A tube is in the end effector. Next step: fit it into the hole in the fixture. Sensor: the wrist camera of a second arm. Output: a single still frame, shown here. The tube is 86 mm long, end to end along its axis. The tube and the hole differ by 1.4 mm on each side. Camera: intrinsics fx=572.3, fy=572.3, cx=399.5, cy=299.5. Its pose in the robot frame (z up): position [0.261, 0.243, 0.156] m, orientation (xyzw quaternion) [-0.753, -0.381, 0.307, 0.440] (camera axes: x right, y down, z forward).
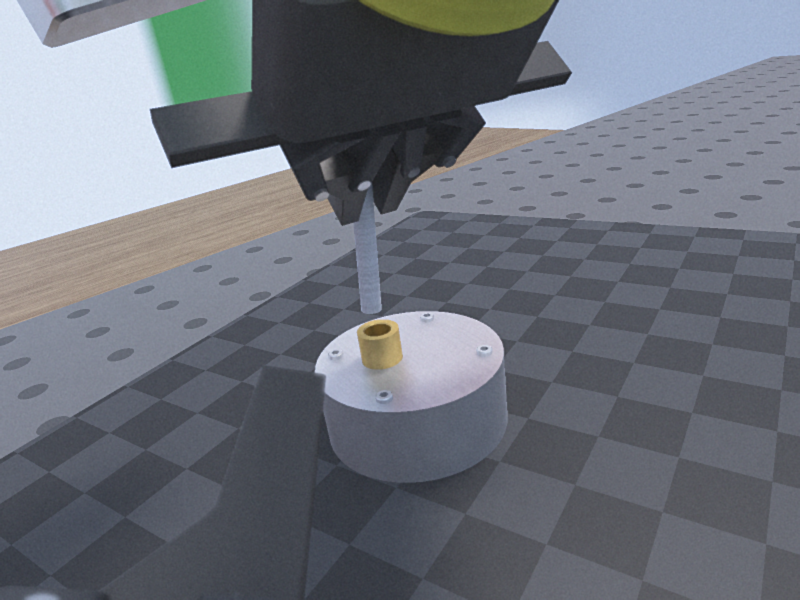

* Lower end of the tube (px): (371, 309)
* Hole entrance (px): (377, 329)
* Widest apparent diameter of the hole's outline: 27 px
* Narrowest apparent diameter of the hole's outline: 12 px
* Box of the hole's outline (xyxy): [364, 322, 390, 335]
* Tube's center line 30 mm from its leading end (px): (365, 239)
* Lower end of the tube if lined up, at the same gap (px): (374, 312)
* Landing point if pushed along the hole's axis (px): (374, 326)
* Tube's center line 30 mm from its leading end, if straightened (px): (359, 240)
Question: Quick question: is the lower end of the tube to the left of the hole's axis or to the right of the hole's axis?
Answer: Left
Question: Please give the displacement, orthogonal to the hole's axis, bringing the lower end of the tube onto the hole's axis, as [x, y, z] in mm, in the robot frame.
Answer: [3.2, -0.2, 0.0]
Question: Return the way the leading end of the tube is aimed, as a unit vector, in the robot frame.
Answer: [-0.01, -0.08, -1.00]
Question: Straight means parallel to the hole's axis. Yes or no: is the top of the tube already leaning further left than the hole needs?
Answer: no
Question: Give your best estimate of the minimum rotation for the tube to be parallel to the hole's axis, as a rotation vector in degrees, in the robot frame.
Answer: [4, -1, 0]
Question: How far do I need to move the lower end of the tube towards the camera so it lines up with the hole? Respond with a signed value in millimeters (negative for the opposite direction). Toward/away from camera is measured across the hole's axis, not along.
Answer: 2.9
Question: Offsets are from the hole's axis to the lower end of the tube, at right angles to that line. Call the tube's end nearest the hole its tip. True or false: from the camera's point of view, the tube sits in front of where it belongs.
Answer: False
